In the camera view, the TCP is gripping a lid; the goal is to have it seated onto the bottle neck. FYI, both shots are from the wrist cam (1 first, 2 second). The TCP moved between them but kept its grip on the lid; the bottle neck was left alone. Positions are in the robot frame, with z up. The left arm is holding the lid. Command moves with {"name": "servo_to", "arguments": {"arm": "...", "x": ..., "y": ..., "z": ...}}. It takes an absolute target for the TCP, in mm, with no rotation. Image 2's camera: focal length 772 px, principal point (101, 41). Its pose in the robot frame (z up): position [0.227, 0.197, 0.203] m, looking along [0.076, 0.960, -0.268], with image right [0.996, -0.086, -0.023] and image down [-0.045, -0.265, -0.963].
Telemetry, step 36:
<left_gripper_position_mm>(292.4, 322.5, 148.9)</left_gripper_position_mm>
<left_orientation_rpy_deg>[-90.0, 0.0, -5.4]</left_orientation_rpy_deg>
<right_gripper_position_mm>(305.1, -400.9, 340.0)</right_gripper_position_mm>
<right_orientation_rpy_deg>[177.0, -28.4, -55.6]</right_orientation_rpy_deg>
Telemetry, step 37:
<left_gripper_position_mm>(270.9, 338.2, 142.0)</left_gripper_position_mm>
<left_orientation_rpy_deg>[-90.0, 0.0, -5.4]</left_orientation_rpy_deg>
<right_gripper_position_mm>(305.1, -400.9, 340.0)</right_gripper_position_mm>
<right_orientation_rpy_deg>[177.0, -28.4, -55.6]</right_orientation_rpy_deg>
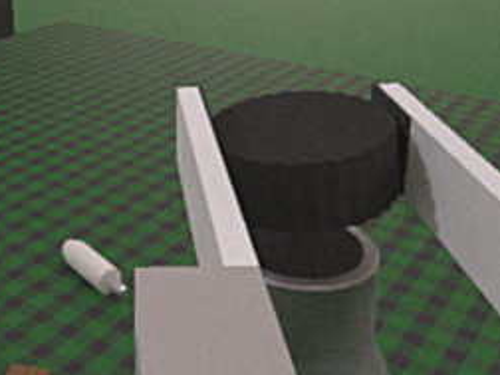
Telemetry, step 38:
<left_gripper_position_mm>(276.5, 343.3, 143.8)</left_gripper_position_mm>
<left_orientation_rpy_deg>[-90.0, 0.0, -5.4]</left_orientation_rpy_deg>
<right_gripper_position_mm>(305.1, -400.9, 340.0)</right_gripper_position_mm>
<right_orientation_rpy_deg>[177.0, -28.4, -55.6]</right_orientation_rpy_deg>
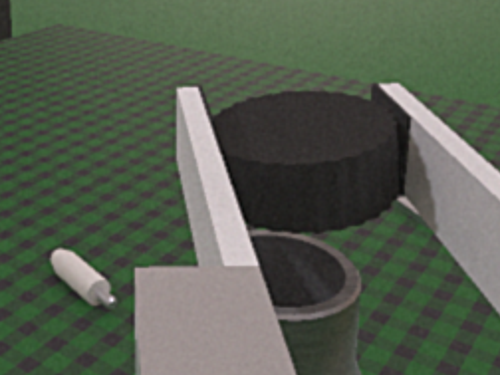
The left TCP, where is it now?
(276.5, 343.3, 143.8)
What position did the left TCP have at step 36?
(292.4, 322.5, 148.9)
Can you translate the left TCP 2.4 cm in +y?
{"name": "servo_to", "arguments": {"arm": "left", "x": 276.5, "y": 367.3, "z": 143.8}}
